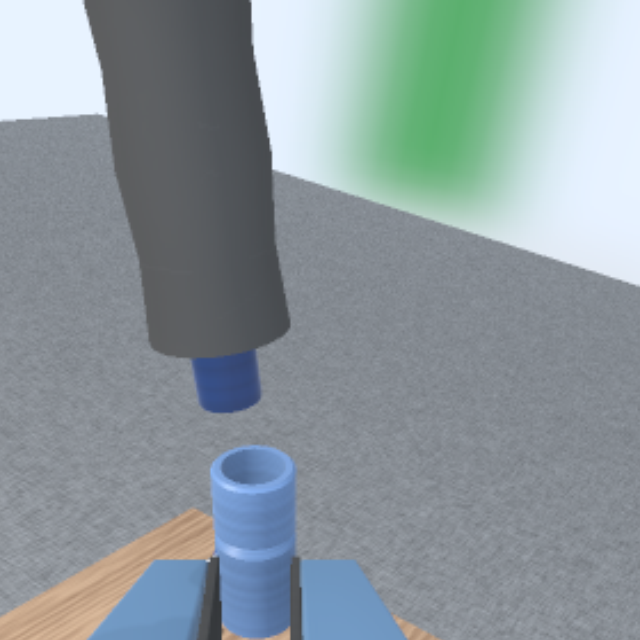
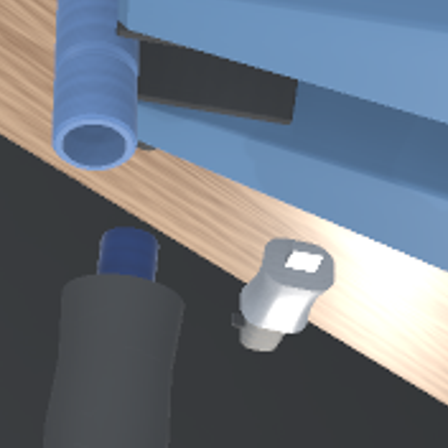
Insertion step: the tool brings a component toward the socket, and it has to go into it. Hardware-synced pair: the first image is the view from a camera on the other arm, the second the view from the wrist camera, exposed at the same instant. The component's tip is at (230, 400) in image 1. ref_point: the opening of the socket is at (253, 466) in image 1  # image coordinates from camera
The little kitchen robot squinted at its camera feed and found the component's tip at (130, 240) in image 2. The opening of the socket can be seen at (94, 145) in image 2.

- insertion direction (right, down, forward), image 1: [0.00, 0.79, 0.62]
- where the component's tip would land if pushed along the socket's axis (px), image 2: (131, 157)
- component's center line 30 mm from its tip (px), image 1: (179, 71)
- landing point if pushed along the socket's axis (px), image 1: (234, 488)
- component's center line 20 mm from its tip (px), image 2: (109, 408)

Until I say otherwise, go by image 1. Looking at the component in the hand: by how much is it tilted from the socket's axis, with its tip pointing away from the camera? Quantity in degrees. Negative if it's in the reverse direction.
-6

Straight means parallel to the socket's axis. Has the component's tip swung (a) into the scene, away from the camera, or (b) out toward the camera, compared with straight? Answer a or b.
b
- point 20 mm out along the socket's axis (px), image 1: (248, 297)

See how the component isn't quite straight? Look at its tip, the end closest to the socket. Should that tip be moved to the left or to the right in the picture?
Left

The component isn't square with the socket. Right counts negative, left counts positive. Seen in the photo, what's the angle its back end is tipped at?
6°

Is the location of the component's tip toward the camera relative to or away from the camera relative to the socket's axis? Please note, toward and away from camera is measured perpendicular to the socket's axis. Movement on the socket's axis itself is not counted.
toward
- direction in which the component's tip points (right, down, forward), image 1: [0.11, 0.84, 0.54]
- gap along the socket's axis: 11 mm

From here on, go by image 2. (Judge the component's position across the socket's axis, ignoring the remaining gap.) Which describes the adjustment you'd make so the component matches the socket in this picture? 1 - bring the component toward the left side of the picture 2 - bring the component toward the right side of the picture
1

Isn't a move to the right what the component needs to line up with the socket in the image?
No

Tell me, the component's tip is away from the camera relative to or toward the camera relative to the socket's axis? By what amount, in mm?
away, 2 mm

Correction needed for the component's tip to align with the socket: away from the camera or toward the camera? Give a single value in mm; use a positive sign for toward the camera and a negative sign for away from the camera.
2
